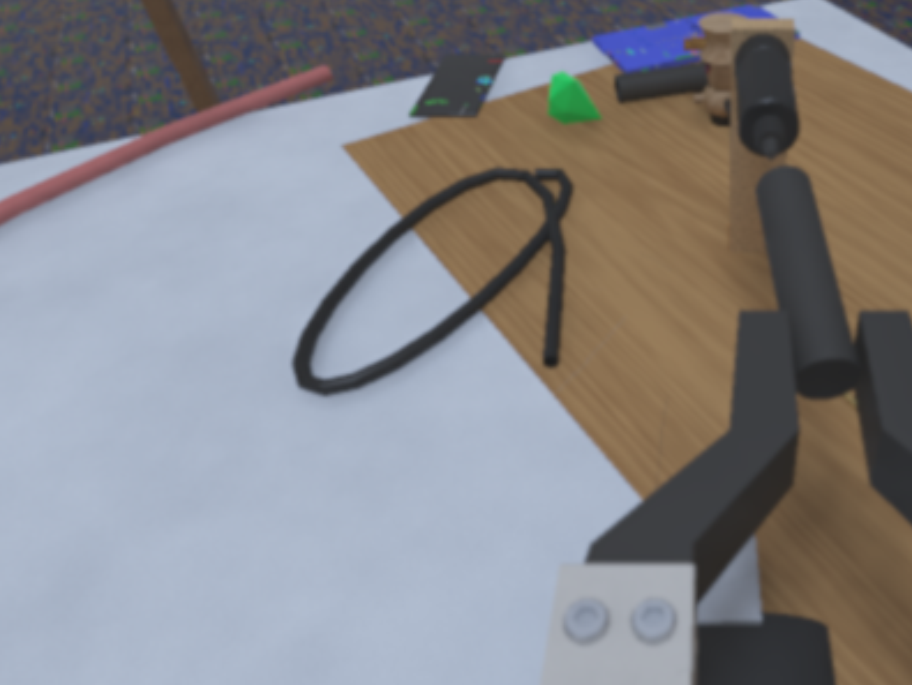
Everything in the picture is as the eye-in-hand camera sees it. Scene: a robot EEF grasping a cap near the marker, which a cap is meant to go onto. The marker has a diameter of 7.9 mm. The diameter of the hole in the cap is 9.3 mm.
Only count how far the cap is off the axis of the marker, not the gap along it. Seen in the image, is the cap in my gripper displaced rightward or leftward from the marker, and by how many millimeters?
Rightward, 2 mm
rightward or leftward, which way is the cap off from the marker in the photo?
rightward
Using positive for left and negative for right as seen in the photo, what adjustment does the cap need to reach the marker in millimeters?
+2 mm
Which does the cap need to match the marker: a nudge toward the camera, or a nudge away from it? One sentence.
It needs a nudge away from the camera.
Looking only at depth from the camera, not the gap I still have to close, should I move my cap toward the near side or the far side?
Toward the far side.
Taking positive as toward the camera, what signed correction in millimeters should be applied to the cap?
-3 mm
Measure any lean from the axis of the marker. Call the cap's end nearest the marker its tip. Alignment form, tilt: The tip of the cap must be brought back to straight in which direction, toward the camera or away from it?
The tip must be brought back 8° away from the camera.
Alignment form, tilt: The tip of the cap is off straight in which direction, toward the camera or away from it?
The tip is off straight by 8° toward the camera.
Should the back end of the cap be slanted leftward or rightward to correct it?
It should be slanted leftward.
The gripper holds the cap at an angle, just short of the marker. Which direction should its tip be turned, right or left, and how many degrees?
Right, 4 degrees
